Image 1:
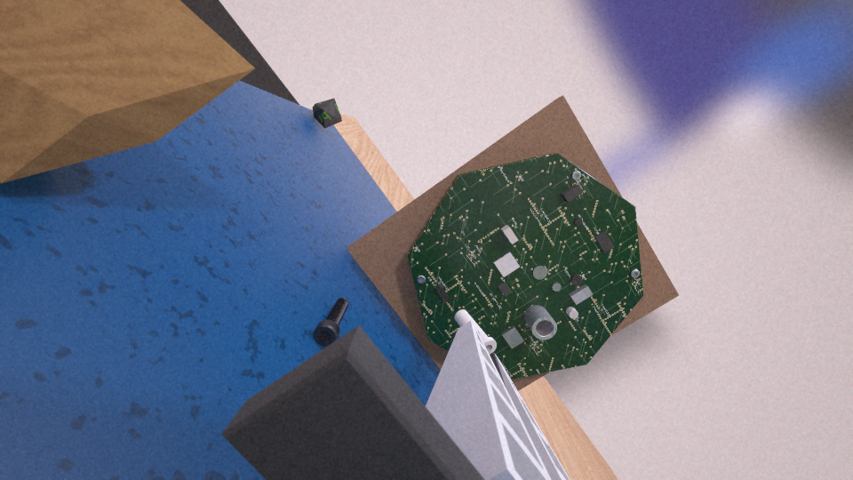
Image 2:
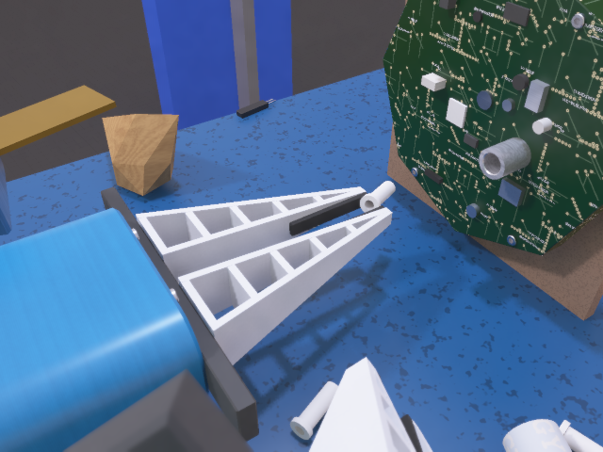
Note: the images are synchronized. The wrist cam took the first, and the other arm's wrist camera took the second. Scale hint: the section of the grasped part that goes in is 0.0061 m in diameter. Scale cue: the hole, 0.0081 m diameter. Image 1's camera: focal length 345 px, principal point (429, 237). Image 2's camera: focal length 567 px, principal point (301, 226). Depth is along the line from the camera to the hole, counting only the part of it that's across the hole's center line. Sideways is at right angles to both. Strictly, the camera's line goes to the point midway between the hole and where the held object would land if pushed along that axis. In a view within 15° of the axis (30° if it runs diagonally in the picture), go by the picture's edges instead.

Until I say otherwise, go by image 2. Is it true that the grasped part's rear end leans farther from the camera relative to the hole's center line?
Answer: no

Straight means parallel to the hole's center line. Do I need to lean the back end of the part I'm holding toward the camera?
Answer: No.

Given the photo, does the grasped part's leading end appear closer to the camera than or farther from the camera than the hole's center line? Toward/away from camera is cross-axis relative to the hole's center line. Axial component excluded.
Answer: farther

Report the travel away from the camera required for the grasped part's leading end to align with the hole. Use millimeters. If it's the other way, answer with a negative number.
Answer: -44

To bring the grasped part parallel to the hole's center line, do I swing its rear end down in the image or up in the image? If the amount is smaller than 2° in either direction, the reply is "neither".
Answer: up

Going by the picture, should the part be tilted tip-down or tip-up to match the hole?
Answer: tip-down
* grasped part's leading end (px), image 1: (460, 315)
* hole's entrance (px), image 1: (544, 328)
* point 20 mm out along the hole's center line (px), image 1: (560, 351)
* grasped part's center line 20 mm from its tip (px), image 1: (486, 347)
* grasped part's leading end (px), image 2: (388, 187)
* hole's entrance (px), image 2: (491, 164)
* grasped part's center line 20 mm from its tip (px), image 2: (369, 204)
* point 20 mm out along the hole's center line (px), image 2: (451, 181)
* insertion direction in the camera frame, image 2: [0.84, -0.35, 0.41]
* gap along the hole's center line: 16 mm
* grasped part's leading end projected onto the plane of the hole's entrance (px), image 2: (417, 175)
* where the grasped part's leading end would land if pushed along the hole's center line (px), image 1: (457, 300)

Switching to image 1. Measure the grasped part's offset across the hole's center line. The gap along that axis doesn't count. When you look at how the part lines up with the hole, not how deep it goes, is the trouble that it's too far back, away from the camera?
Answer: No

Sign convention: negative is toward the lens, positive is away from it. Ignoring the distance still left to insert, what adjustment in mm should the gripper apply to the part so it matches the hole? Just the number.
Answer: 31

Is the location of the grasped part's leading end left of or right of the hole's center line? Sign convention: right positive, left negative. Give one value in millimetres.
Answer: -32

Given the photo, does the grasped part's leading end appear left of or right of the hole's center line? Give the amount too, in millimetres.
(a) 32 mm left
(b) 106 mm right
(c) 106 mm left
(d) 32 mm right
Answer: a
